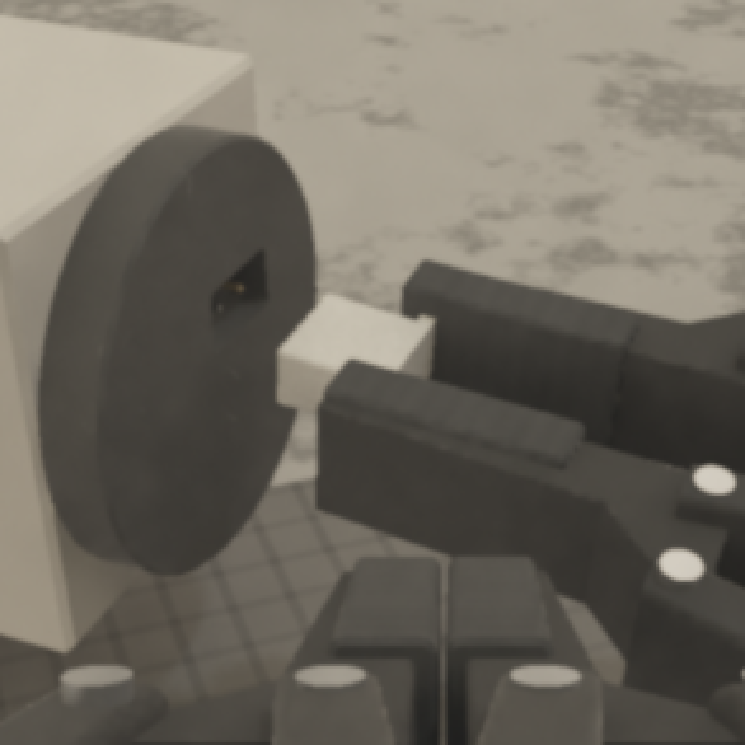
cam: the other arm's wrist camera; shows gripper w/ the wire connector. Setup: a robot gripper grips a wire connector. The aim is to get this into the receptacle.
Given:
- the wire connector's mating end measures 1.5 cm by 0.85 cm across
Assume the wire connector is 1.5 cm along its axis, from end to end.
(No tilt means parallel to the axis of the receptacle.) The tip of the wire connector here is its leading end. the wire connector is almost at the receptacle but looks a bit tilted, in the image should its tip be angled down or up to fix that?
its tip should be angled down.
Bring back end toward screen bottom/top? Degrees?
Toward screen top, 5°
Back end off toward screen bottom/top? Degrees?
Toward screen bottom, 5°
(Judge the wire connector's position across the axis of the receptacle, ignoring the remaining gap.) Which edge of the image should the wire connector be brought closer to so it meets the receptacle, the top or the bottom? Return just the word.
top
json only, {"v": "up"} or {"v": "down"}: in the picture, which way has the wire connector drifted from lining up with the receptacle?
{"v": "down"}
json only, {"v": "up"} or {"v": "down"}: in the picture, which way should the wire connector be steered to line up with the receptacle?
{"v": "up"}
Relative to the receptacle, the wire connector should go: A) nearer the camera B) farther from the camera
B
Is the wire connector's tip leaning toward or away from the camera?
It's leaning toward the camera.
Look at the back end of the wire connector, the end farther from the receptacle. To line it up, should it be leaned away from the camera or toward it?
Toward it
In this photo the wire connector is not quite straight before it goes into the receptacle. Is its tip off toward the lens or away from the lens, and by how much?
Toward the lens, 3°
